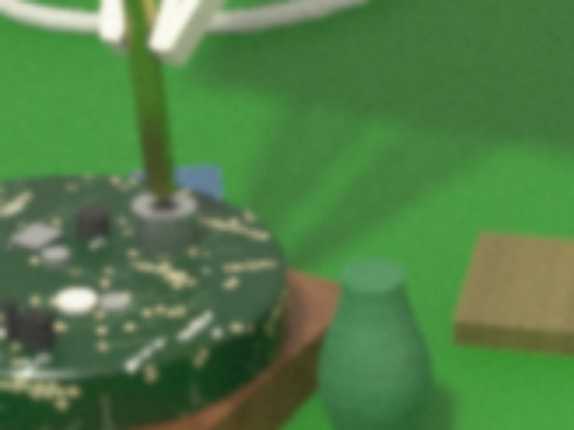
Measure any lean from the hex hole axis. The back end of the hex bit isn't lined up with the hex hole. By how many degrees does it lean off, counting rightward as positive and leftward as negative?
-4°
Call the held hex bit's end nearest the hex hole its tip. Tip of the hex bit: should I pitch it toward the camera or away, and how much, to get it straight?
Toward, 6°
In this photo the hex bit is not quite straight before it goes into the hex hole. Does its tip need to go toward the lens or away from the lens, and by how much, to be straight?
Toward the lens, 6°
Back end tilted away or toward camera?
toward
